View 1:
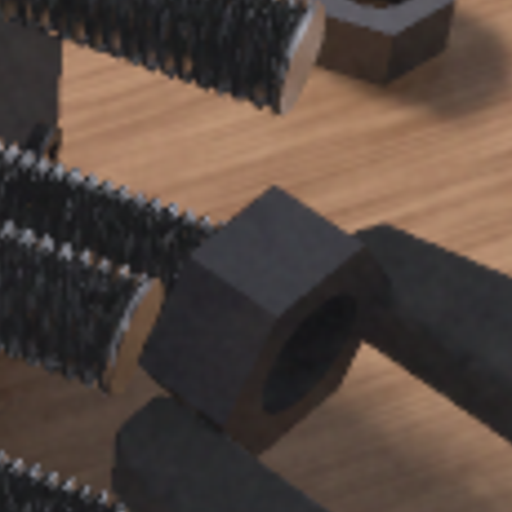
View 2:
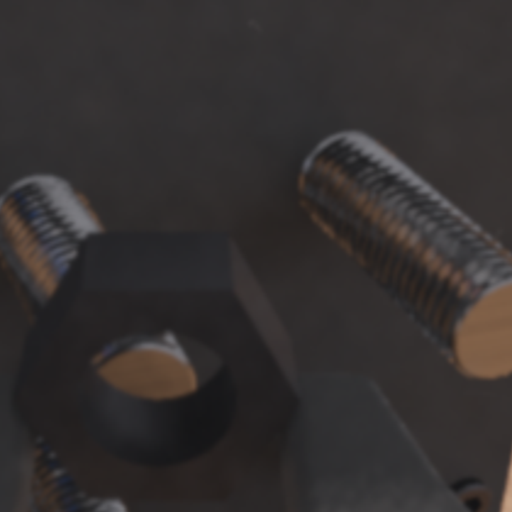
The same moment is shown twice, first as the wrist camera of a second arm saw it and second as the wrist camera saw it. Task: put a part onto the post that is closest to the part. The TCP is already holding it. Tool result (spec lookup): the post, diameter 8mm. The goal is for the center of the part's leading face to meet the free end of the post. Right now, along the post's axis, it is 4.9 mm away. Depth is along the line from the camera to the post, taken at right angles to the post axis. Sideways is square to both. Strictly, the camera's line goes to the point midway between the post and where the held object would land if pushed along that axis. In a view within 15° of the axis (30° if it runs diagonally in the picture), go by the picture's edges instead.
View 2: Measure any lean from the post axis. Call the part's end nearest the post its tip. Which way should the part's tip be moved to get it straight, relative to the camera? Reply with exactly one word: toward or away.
toward
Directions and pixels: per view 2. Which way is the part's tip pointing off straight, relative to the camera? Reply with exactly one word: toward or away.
away
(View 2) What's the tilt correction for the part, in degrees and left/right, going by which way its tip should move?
16° left
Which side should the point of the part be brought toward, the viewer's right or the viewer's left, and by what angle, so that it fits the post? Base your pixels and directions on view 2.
The viewer's left, 16°
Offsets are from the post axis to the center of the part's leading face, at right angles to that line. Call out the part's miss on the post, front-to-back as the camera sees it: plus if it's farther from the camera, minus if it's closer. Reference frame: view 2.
-7 mm
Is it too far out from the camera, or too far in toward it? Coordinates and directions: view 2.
Too far in toward the camera, 7 mm.
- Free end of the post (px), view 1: [137, 338]
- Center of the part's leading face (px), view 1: [219, 291]
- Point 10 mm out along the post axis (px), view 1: [289, 397]
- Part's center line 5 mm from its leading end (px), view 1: [285, 337]
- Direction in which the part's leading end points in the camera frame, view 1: [-0.70, -0.59, 0.41]
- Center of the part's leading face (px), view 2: [157, 336]
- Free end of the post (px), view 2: [138, 399]
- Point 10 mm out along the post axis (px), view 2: [190, 493]
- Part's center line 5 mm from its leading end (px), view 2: [157, 383]
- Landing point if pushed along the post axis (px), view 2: [132, 295]
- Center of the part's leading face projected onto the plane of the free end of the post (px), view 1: [143, 262]
